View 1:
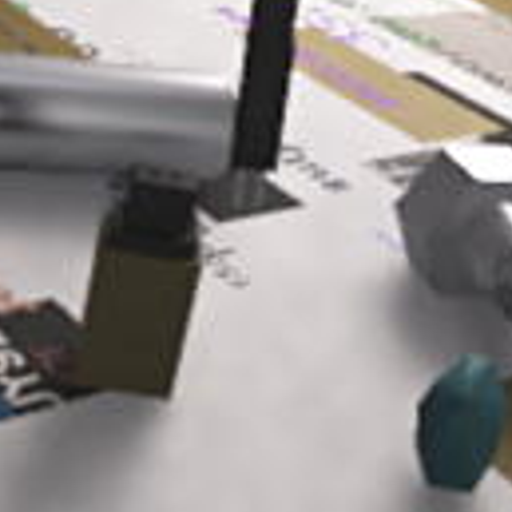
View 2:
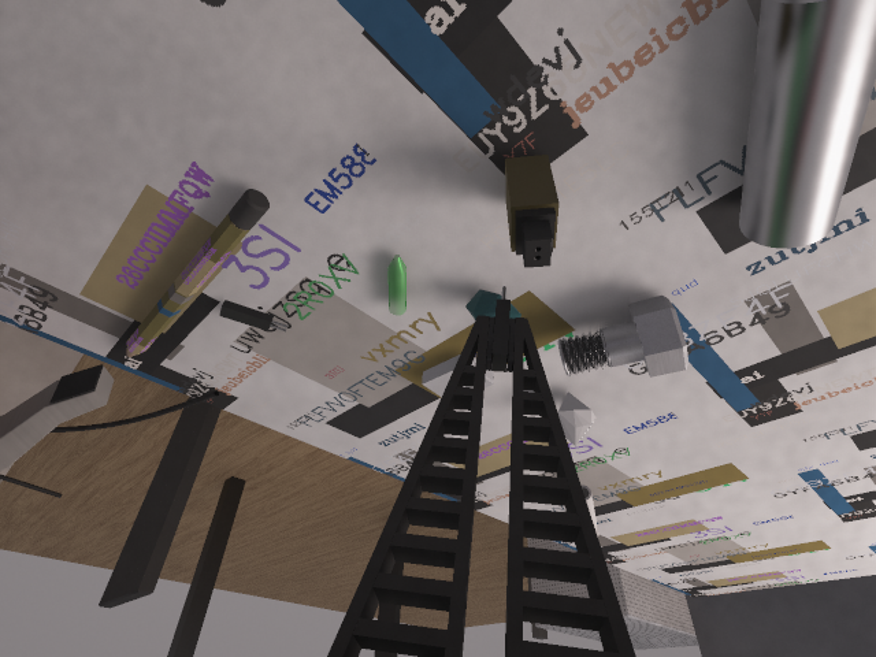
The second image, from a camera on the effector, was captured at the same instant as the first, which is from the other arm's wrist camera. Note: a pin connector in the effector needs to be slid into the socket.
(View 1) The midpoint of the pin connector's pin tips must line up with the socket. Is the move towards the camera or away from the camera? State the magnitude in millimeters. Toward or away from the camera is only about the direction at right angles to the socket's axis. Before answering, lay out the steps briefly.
View 1: tip at (246, 205), socket at (165, 175)
View 2: tip at (504, 291), socket at (538, 253)
Let g be the gap along the axis, d the offset away from view 1's camera, and s the offset to the right in view 1
s ≈ 15.0 mm
In view 1 it looks -2.0 mm out along the axis: 0.9 g + 0.43 d - 0.02 s = -2.0
In view 2 it looks -13.1 mm across the axis (right is positive): 0.96 d - 0.28 s = -13.1
Solving: g = 2.5 mm, d = -9.3 mm
Answer: away, 9.3 mm
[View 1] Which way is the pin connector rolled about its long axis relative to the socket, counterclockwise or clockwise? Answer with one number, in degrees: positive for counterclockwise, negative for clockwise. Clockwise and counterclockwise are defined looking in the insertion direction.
-4
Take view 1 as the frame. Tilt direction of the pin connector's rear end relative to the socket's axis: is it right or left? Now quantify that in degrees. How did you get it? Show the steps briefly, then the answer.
Tip at (246, 205)
10 mm back along its center line: (254, 155)
If it were straight, that would be at (259, 153)
The difference has a component of 5.4 px left
At about 6.0 px/mm, that's 5.4 / 6.0 = 0.9 mm
Its rear end leans asin(0.9 / 10) = 5° that way, so its tip points right
Answer: left, 5°
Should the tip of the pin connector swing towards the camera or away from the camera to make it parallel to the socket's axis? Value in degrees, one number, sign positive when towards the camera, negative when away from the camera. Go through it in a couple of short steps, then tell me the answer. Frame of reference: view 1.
Tip at (246, 205)
10 mm back along its center line: (254, 155)
If it were straight, that would be at (259, 153)
The difference has a component of 2.7 px towards the camera
At about 2.4 px/mm, that's 2.7 / 2.4 = 1.1 mm
Its rear end leans asin(1.1 / 10) = 6° that way, so its tip points away from the camera
Answer: 6
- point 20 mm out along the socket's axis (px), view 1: (187, 73)
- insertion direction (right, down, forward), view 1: [-0.19, 0.90, 0.39]
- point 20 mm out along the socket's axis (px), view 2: (545, 299)
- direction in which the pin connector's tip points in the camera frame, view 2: [0.13, -0.69, 0.71]
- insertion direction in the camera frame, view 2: [0.02, -0.76, 0.65]
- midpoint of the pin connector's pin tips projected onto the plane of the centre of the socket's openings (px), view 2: (503, 286)
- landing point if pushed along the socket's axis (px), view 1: (243, 217)
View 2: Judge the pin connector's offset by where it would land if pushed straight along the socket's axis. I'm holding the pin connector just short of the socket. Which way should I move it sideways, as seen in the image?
Right.
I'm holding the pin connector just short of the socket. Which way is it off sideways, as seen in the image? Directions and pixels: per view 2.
Left.
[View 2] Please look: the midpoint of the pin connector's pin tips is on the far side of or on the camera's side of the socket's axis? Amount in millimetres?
far side, 12.6 mm
